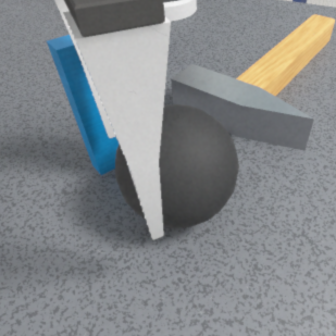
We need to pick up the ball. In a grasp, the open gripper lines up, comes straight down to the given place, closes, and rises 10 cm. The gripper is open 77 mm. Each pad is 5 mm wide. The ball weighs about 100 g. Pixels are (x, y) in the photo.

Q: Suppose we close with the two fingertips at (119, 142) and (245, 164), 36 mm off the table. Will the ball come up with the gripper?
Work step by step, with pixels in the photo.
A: Way in: clear.
The fingers overlap it by 32 mm from their tips.
Width at the pads: 67 mm
Once gripped, the pads press on it about 15° from head-on.
Weight: about 100 g
Center of mass: (178, 167), 9 mm horizontally from the middle of where it's gripped
The pads can hold that.
Answer: Yes.
